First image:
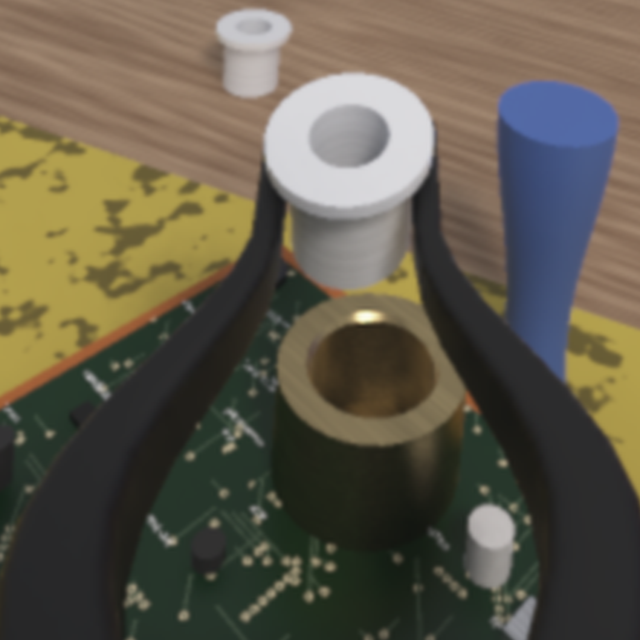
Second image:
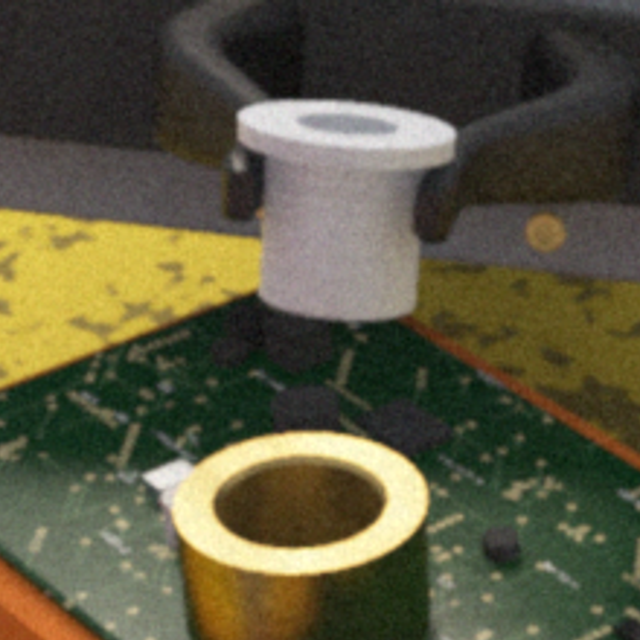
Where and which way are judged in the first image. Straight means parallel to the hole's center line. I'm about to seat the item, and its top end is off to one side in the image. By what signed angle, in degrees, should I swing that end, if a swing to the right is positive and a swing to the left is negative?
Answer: 4°

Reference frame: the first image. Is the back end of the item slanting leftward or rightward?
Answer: It slants leftward.

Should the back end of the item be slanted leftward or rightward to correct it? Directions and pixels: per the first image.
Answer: It should be slanted rightward.

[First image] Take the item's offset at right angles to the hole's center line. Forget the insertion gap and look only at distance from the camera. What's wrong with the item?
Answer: Too close to the camera.

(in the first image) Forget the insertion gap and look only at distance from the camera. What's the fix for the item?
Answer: Move it away from the camera.

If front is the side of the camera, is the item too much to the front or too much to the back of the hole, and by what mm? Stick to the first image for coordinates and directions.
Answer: Too much to the front, 4.1 mm.

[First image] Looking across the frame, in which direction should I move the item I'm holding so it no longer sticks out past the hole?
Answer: To the right.

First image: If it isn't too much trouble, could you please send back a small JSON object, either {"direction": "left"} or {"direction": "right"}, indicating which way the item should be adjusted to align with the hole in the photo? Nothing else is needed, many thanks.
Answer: {"direction": "right"}

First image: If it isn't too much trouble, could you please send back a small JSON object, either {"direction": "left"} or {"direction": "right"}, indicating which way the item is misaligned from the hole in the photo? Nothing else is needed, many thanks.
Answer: {"direction": "left"}

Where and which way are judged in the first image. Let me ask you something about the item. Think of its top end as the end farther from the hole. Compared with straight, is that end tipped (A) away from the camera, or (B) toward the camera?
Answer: B

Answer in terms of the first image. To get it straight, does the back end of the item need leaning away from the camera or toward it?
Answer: Away from the camera
